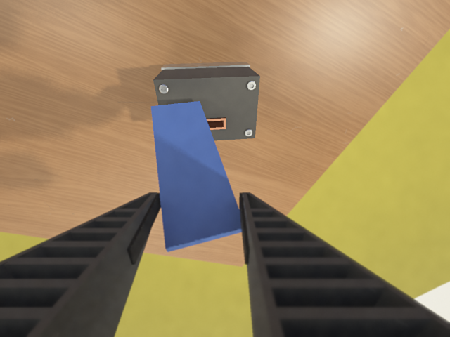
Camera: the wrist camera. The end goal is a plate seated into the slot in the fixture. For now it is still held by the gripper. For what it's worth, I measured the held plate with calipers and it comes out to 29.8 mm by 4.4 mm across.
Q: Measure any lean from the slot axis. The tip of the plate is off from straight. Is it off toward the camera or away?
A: toward

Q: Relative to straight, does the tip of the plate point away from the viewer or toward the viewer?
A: toward

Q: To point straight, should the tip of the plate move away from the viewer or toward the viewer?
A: away

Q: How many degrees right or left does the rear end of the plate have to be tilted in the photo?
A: 14° left.

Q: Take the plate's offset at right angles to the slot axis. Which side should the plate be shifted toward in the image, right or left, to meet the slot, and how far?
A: Right, 18.3 mm

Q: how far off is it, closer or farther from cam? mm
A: closer, 12.6 mm

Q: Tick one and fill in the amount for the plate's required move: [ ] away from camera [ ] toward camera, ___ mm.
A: Away from camera, 12.6 mm

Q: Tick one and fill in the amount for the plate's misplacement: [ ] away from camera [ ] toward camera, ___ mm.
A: Toward camera, 12.6 mm
